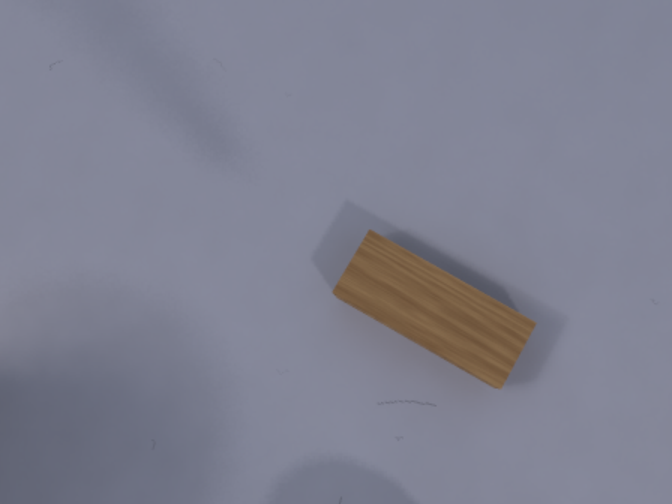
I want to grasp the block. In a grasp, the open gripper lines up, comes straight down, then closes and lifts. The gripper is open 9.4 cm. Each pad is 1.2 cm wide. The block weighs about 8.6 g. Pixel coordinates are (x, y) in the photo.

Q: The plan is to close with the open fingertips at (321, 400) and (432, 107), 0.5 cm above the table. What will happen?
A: It's held firmly, and lifts cleanly.
